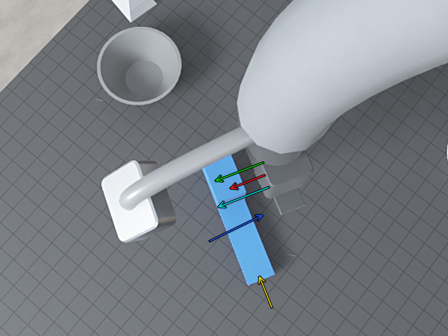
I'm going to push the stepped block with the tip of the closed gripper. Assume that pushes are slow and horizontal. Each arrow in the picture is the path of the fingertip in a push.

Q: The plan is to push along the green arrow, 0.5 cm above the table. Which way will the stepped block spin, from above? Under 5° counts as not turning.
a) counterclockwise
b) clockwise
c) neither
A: a
